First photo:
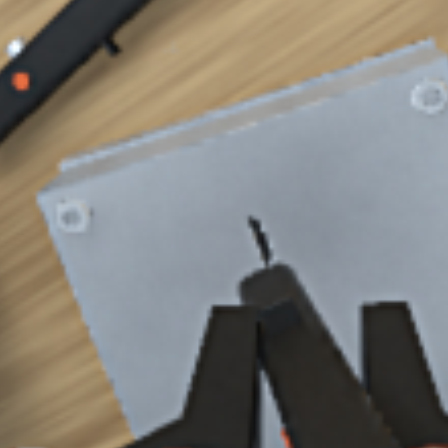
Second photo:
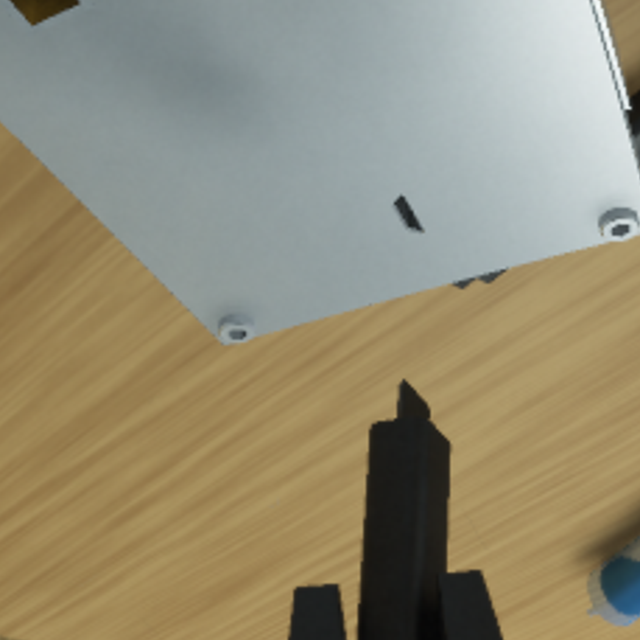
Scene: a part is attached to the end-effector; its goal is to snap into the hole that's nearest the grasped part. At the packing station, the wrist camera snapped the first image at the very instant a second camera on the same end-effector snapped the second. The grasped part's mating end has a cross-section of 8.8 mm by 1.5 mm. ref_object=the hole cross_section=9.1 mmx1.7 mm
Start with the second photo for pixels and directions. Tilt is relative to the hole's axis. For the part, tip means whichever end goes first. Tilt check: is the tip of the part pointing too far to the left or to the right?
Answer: right
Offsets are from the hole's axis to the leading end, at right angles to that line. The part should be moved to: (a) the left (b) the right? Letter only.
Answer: b
